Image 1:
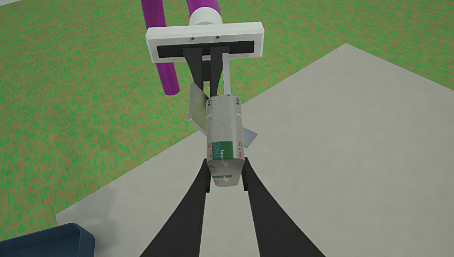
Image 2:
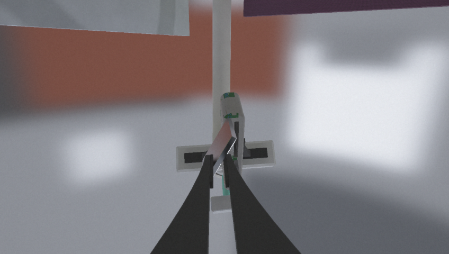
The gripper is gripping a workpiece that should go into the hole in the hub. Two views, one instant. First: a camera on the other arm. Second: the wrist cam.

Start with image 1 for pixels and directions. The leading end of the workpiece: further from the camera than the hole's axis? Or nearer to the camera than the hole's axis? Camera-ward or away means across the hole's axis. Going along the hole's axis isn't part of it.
Further
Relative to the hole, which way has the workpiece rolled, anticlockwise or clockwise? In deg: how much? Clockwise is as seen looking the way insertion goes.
Clockwise, 32 degrees
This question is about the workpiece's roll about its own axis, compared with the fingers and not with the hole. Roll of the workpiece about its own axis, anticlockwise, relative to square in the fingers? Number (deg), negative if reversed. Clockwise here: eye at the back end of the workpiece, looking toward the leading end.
-32
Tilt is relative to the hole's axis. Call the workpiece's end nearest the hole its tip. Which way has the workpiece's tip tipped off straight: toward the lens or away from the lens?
Toward the lens, by 23°.
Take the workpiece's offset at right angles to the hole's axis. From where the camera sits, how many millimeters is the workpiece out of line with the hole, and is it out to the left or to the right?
19.4 mm, to the left
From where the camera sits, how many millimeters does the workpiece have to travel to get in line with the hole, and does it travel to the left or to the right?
19.4 mm, to the right
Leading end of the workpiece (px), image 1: [206, 134]
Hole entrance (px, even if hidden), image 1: [227, 138]
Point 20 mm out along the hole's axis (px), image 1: [226, 117]
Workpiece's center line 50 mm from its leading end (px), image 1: [206, 100]
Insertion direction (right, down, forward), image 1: [0.04, 0.94, -0.35]
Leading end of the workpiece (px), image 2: [216, 139]
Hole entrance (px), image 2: [236, 140]
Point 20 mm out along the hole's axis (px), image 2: [238, 154]
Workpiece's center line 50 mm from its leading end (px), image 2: [217, 161]
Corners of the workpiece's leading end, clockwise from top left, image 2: [227, 117], [231, 119], [206, 161], [202, 159]
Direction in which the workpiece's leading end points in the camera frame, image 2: [-0.04, -0.28, 0.96]
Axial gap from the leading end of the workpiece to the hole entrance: 8.2 mm
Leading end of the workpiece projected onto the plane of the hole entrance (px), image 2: [216, 134]
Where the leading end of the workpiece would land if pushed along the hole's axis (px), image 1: [206, 142]
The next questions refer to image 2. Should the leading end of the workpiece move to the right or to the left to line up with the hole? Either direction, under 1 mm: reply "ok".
Right
